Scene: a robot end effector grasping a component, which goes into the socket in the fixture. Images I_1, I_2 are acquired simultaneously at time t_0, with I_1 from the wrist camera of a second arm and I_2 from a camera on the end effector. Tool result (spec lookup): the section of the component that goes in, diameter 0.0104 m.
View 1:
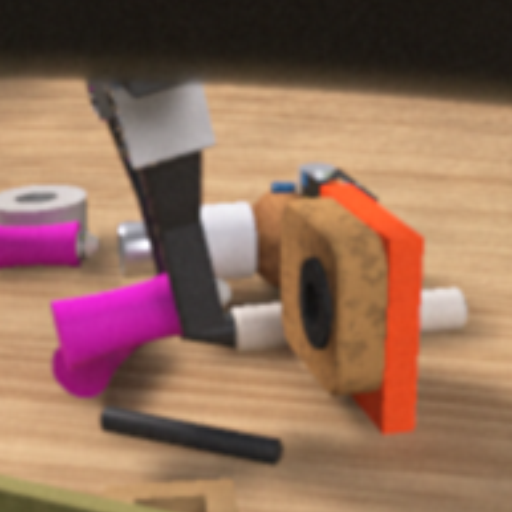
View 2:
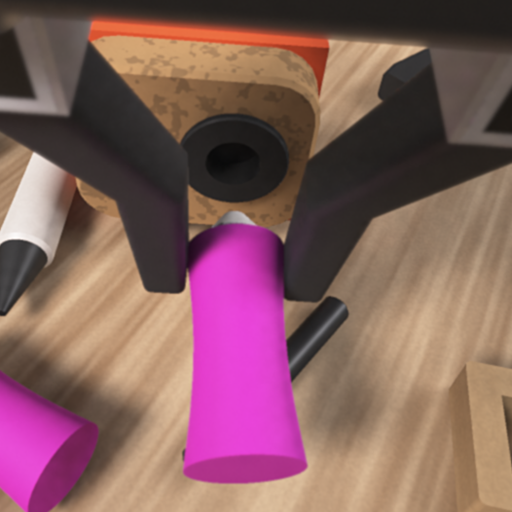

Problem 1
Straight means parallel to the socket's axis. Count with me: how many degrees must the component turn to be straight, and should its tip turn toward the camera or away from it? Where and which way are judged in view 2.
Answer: 8.2 degrees, away from the camera.

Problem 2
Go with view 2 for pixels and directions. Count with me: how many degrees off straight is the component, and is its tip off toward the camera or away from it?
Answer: 8.2 degrees, toward the camera.

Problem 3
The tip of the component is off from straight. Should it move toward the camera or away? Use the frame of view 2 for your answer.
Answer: away

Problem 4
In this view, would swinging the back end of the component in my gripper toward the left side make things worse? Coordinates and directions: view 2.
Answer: No

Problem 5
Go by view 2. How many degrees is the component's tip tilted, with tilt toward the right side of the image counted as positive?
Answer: -4.0°

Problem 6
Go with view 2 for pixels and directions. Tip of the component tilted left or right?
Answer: Left

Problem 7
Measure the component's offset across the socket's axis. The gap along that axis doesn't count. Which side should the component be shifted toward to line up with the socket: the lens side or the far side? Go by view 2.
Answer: the far side

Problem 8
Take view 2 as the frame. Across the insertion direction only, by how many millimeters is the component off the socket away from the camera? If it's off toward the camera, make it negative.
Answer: -5.8 mm
